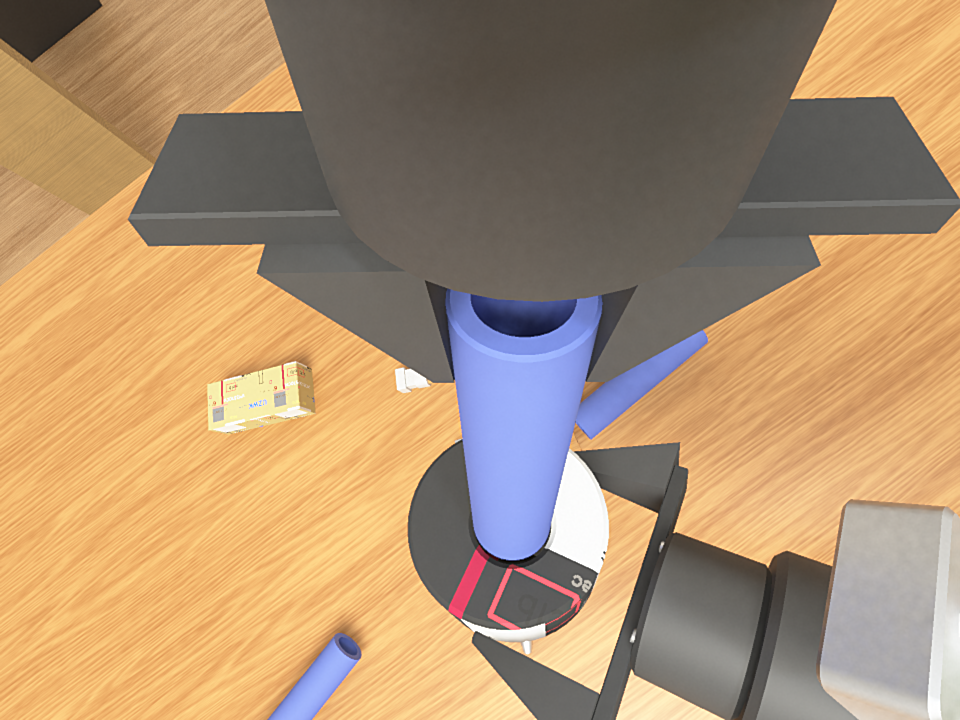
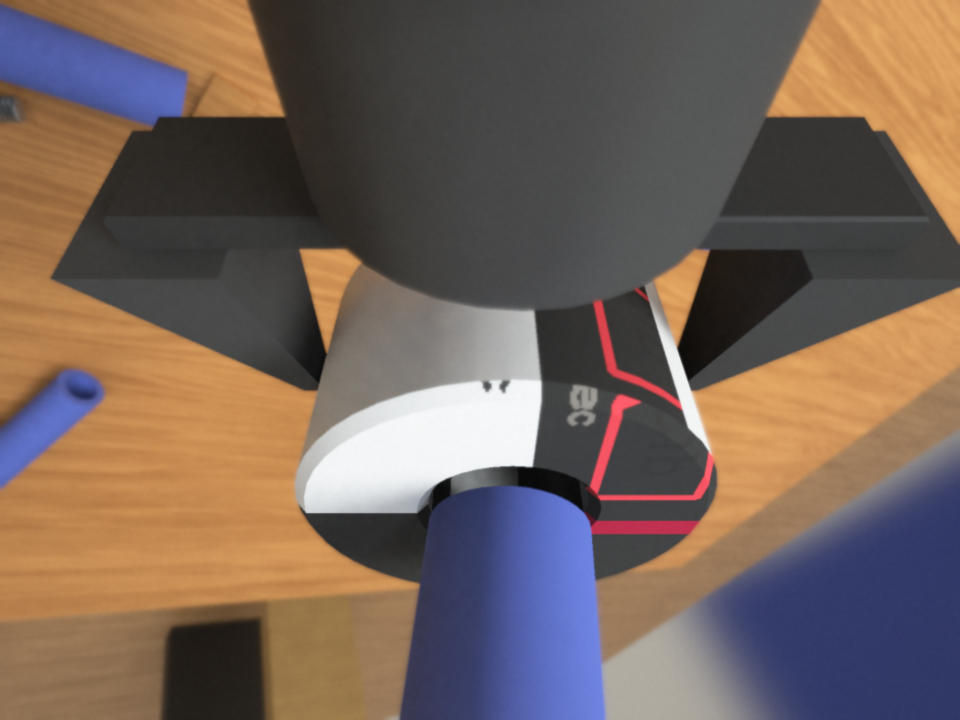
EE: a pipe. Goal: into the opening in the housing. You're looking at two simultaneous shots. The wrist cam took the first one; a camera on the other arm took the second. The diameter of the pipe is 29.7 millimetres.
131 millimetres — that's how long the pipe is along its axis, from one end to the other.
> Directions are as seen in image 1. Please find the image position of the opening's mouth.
x=512, y=522
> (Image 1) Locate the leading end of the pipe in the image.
x=511, y=520
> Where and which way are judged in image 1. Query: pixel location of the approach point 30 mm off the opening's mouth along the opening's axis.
x=506, y=498
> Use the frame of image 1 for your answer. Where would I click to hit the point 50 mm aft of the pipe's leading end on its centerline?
x=514, y=467
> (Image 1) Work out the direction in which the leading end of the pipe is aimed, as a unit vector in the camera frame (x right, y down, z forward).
[0.03, 0.57, 0.82]
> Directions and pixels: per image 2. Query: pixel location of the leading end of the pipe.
x=509, y=530
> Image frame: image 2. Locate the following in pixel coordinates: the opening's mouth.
x=508, y=514
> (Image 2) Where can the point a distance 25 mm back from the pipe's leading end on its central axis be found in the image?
x=503, y=681
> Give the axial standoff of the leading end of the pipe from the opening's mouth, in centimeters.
0.32 cm
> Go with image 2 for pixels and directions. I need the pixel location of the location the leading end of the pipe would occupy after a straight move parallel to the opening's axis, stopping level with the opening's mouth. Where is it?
x=508, y=514
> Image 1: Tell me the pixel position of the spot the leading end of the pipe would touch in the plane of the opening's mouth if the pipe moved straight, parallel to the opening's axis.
x=512, y=522
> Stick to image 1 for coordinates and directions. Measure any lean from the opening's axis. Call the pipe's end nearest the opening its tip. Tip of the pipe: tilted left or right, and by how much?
Left by 5°
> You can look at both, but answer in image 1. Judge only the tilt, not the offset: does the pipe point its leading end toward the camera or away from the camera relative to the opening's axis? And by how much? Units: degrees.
Toward, 2°
